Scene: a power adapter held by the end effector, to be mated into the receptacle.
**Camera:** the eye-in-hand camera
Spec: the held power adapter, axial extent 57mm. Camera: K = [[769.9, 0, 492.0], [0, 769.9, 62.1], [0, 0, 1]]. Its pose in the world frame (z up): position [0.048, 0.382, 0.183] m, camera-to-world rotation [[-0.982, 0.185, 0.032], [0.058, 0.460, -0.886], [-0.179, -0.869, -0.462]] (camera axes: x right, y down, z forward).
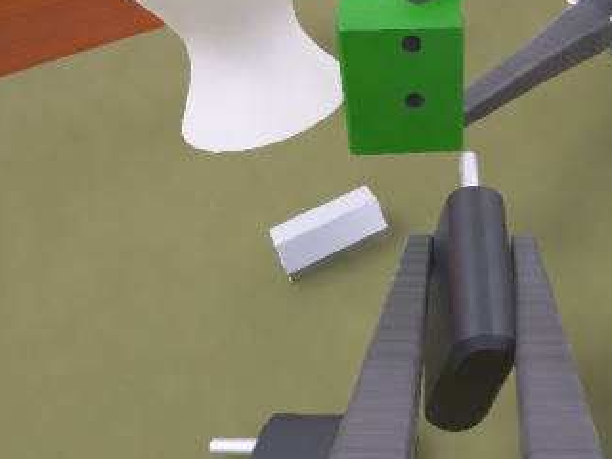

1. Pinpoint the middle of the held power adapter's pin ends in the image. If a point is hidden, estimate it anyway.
[458, 182]
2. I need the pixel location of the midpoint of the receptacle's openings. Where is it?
[412, 73]
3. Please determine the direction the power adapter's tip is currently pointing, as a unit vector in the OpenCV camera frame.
[-0.08, -0.62, 0.78]
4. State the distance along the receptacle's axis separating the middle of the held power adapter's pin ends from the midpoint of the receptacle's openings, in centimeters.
2.44
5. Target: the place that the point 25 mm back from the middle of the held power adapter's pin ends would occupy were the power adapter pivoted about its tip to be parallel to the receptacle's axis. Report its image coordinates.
[464, 258]
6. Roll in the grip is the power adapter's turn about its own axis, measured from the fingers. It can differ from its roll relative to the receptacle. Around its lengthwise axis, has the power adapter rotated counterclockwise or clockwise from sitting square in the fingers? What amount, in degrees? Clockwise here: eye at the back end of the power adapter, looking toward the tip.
14 degrees clockwise
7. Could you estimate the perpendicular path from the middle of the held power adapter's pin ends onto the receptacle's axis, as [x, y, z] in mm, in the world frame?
[7.6, 2.9, 19.1]
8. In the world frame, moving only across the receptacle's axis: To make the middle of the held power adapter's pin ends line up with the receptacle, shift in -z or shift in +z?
+z
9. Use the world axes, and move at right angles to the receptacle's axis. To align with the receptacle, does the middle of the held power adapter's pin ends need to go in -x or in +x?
+x
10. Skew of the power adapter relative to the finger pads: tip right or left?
Left
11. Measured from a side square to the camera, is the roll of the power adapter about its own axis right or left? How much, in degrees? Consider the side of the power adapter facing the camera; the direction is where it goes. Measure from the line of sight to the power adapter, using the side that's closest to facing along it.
16 degrees right
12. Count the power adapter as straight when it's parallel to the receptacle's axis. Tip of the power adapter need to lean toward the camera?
No
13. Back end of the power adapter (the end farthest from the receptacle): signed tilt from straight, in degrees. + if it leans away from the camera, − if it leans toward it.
3°
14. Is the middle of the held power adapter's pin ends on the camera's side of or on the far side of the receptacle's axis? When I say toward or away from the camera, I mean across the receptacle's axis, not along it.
Far side
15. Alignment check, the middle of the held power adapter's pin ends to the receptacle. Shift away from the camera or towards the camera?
Towards
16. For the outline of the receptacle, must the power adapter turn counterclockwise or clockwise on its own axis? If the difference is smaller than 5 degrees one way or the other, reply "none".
Counterclockwise
